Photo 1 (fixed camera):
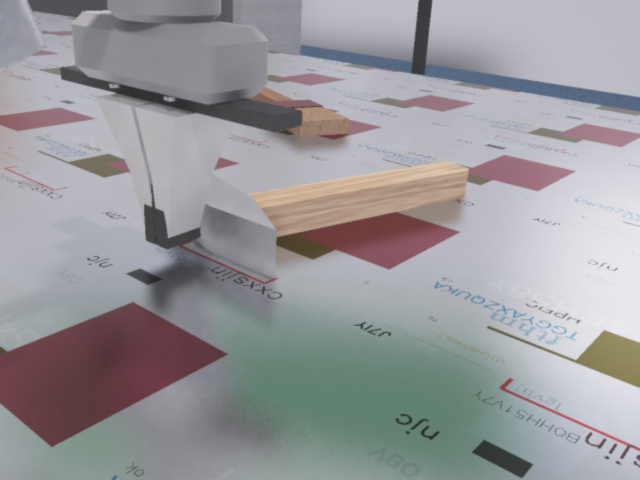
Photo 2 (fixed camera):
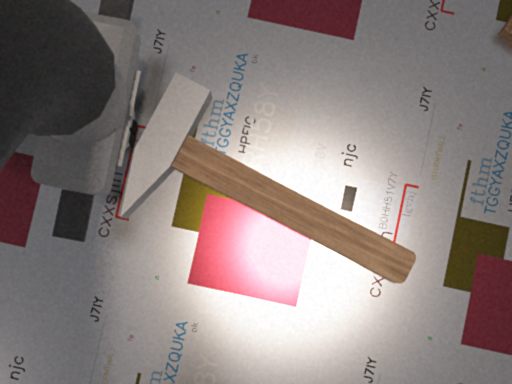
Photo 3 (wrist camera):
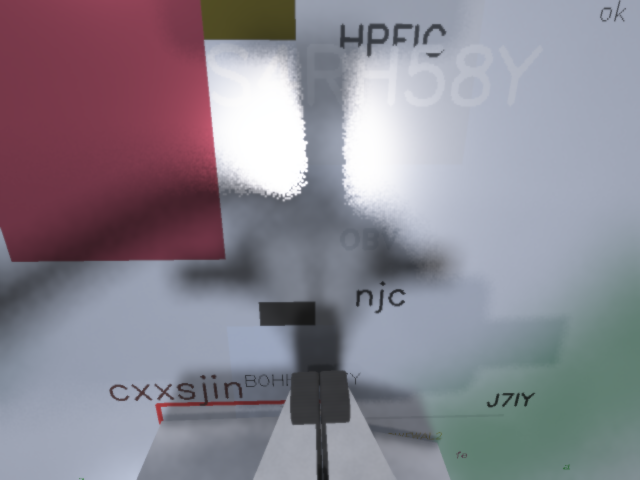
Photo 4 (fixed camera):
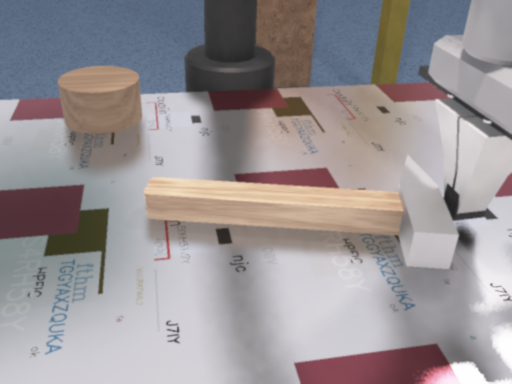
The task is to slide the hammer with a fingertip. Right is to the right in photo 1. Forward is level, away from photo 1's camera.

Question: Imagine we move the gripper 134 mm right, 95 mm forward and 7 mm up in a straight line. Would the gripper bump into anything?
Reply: Yes
